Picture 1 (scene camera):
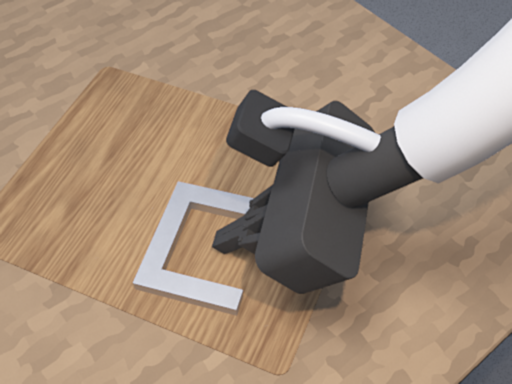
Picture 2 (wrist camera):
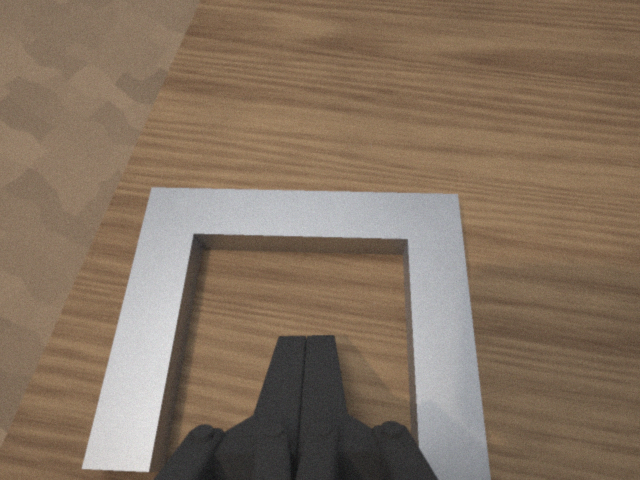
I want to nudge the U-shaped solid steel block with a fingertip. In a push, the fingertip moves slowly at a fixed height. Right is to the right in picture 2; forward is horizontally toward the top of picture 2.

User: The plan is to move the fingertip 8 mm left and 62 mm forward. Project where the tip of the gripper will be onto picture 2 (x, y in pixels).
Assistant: (288, 199)

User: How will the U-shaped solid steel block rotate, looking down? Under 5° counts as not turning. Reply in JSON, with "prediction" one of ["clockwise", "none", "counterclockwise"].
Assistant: {"prediction": "none"}
